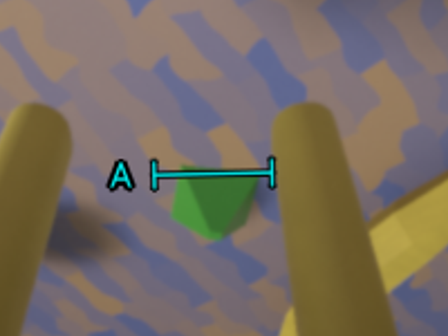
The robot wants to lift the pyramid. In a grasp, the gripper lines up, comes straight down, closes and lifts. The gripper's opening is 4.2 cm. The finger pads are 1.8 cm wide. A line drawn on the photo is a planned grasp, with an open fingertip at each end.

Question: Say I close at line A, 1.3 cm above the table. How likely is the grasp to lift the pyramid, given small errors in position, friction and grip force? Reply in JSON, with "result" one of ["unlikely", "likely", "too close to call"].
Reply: {"result": "unlikely"}
